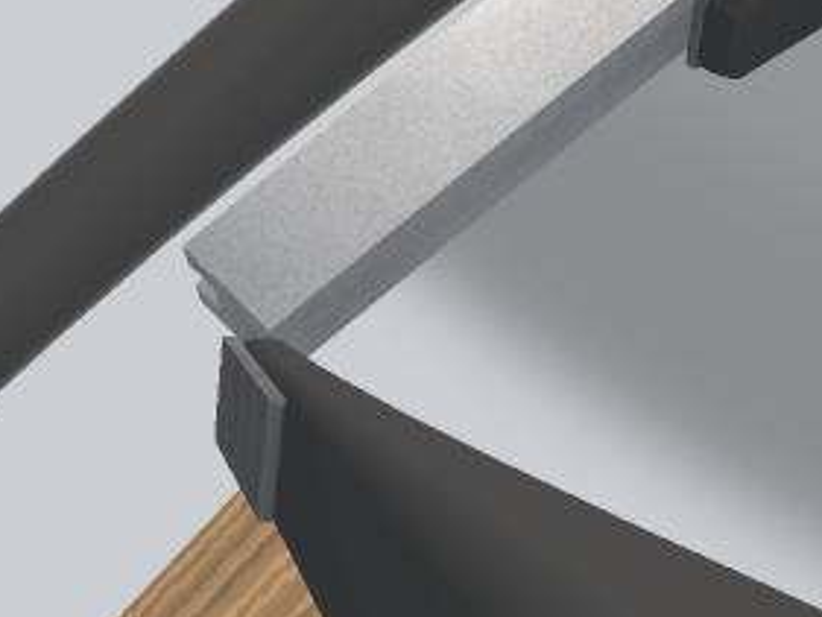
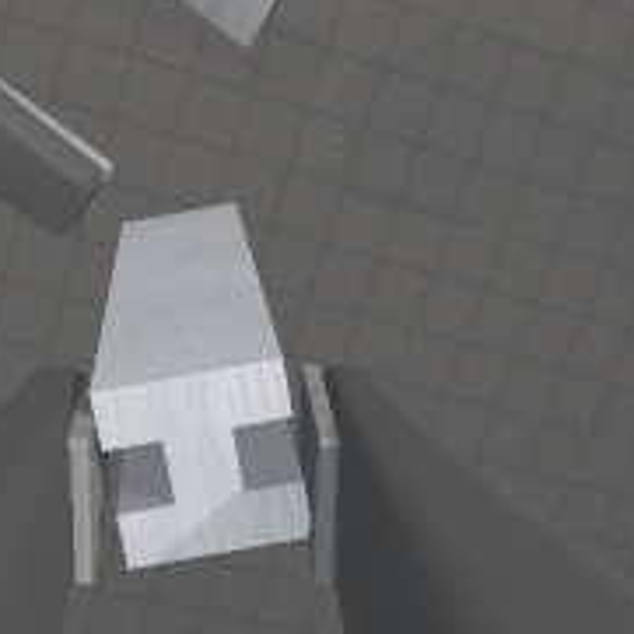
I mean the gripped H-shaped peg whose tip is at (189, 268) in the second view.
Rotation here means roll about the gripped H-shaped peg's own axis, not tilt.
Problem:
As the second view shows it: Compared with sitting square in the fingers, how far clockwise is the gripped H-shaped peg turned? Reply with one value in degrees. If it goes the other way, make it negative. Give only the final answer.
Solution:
-10.5
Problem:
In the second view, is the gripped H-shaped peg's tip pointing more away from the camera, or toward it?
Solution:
Away
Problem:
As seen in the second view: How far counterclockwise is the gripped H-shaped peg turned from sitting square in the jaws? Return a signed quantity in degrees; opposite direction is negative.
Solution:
10.5
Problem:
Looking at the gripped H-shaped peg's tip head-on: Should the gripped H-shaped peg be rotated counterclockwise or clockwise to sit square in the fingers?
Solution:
Counterclockwise
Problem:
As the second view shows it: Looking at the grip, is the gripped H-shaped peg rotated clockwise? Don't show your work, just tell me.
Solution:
No
